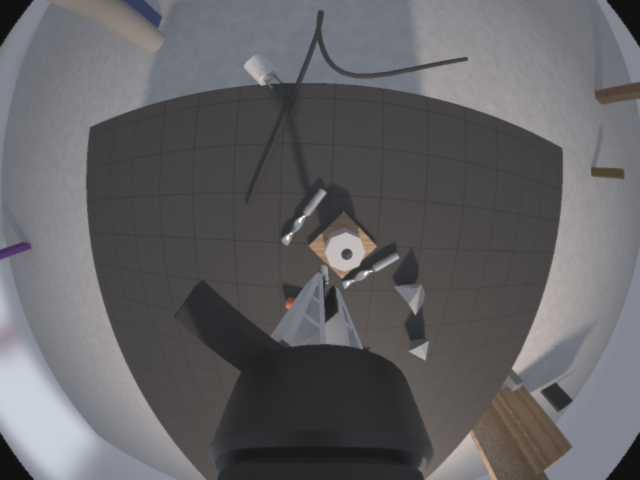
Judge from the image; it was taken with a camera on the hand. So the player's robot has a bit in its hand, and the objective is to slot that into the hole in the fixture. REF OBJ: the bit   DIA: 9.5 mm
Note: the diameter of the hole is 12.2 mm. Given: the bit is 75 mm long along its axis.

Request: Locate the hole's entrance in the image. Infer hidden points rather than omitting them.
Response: [346, 254]

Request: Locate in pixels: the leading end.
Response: [322, 269]

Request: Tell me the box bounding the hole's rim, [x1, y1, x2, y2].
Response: [341, 248, 352, 259]

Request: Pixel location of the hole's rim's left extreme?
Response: [341, 255]

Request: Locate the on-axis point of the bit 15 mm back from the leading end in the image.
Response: [322, 273]

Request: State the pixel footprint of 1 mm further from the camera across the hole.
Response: 0.9

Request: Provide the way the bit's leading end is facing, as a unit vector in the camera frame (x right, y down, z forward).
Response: [0.02, -0.12, 0.99]

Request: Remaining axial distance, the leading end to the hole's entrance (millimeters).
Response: Unclear at this size: roughly 1 to 26 mm. A closer look would settle it.

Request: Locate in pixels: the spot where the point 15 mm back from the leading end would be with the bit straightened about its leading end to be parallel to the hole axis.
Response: [322, 274]

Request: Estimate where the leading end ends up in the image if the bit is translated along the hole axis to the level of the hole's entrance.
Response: [322, 264]

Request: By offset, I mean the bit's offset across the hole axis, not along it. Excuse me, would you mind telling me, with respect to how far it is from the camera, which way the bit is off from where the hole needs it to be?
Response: Too far from the camera

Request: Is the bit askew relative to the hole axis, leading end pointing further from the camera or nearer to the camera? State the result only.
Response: further

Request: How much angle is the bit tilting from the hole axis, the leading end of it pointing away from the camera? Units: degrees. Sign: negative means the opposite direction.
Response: +5.5
